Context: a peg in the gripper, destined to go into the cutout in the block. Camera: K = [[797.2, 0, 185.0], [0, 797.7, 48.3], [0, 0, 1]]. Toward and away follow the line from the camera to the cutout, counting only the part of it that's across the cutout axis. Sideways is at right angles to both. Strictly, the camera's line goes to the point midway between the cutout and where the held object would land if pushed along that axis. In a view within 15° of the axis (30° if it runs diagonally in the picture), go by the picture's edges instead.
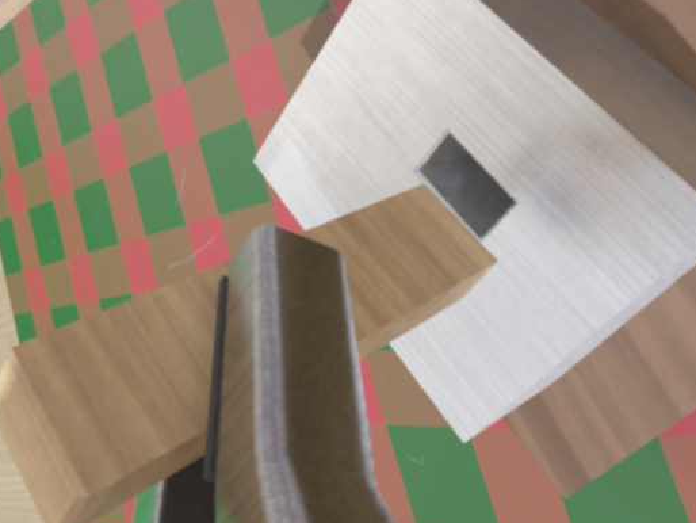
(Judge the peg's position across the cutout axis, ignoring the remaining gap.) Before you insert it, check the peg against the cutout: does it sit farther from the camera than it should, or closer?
Closer
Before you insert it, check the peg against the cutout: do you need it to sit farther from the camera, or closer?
Farther
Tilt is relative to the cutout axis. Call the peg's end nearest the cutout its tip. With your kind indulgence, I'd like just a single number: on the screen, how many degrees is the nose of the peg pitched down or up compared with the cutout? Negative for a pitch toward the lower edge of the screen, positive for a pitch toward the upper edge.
+3°
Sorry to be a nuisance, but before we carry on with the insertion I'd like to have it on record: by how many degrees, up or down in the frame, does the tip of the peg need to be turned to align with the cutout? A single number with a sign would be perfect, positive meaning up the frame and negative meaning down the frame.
-3°
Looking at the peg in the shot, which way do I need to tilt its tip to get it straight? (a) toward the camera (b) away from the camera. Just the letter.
a
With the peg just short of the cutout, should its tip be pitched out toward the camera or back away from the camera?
Out toward the camera
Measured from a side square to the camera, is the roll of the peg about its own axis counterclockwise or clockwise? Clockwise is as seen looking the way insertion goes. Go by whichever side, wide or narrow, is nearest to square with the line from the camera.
counterclockwise
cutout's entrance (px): x=462, y=186
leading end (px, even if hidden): x=444, y=239
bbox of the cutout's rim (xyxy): [416, 133, 513, 240]
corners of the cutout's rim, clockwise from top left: x=446, y=133, x=513, y=202, x=478, y=240, x=416, y=171
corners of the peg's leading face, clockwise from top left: x=426, y=188, x=494, y=258, x=463, y=291, x=399, y=221
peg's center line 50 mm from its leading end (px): x=218, y=352
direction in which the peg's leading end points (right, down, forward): [0.75, -0.11, 0.66]
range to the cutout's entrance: 15.3 cm
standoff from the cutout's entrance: 17 mm
